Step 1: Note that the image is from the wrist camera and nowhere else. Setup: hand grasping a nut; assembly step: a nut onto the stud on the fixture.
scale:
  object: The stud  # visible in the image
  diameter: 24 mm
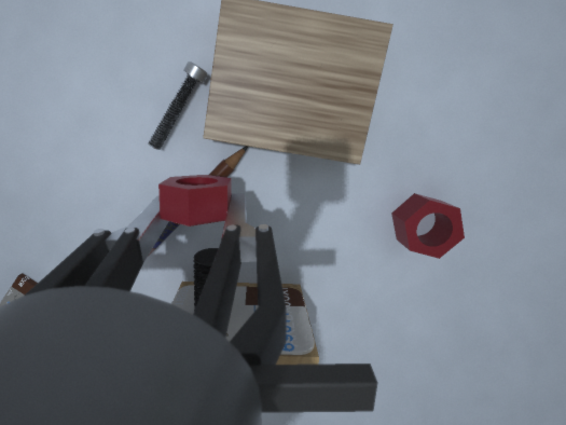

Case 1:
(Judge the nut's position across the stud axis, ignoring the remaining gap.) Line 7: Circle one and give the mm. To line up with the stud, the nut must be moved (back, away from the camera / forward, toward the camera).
Back, away from the camera, 3.5 mm

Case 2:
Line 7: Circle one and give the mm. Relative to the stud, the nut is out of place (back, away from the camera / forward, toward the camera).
Forward, toward the camera, 3.5 mm

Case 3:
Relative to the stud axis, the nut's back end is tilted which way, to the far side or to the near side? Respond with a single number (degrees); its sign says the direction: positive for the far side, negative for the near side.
0

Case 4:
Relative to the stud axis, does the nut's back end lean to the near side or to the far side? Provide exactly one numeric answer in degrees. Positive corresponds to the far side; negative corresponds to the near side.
0

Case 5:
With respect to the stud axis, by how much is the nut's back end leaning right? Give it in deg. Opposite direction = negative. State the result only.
0
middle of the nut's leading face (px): (197, 213)
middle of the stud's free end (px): (212, 255)
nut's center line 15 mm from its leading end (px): (197, 189)
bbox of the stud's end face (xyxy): [194, 247, 228, 263]
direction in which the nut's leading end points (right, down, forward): [-0.02, 0.98, 0.18]
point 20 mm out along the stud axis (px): (211, 225)
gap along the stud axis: 28.9 mm
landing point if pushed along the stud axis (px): (198, 258)
